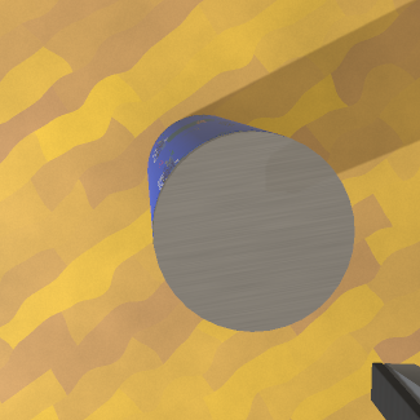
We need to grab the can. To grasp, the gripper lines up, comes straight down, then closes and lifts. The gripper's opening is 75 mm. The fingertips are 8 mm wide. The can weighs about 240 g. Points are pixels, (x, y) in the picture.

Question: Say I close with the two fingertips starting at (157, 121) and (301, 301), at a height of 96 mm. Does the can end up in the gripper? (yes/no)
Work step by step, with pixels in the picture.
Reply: Way in: clear.
The fingers overlap it by 38 mm from their tips.
Width at the pads: 52 mm
Once gripped, the pads press on it head-on.
Weight: about 240 g
Center of mass: (220, 191), 2 mm horizontally from the middle of where it's gripped
The pads can hold that.
Answer: yes
